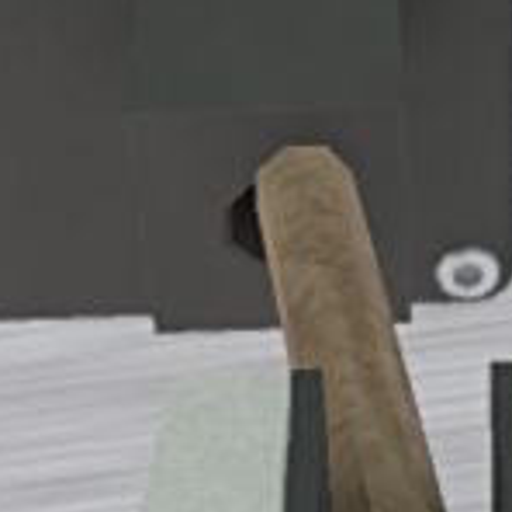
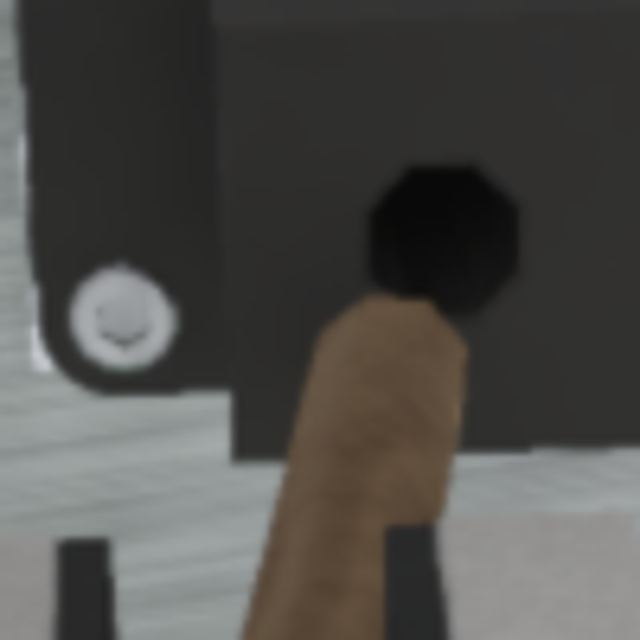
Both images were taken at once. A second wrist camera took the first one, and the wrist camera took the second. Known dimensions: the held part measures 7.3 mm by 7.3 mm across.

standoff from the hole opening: 2.7 mm
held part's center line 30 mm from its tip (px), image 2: (338, 627)
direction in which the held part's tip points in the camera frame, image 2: [0.10, -0.48, 0.87]
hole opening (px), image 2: (443, 243)
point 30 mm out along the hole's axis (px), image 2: (491, 398)
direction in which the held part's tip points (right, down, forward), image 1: [-0.16, -0.60, 0.78]
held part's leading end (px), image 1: (303, 187)
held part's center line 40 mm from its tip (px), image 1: (374, 479)

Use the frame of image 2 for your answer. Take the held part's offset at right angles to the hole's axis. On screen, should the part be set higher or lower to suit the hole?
higher

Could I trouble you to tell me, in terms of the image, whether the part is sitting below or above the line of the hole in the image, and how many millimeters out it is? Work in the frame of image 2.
Below, 5.5 mm

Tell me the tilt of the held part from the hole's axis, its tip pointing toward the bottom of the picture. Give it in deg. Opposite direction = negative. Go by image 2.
-7

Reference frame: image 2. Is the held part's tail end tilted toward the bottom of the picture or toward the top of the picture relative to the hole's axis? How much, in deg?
down, 7 degrees

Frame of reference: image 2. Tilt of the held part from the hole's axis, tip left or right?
right
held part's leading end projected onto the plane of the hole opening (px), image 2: (388, 354)
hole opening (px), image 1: (273, 225)
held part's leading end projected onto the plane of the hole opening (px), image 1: (304, 167)
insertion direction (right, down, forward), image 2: [-0.02, -0.37, 0.93]
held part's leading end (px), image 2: (391, 367)
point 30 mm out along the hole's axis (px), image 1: (265, 474)

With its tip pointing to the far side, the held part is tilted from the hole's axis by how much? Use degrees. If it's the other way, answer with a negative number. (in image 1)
7

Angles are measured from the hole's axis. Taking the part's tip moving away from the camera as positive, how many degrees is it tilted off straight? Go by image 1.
7°

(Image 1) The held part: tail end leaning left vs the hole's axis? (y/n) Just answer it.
no

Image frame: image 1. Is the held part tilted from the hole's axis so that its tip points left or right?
left
